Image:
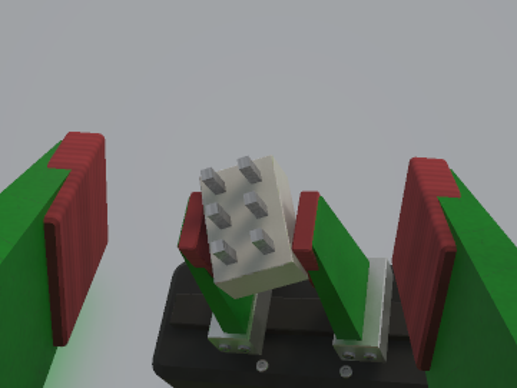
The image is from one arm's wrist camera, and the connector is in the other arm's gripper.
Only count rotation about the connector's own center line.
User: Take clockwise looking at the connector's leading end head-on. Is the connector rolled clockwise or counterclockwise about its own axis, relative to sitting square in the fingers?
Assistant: counterclockwise
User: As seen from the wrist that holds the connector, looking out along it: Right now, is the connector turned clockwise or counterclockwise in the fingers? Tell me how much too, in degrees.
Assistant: clockwise, 17.2 degrees
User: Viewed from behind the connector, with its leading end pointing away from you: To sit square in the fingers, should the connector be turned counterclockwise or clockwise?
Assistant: counterclockwise
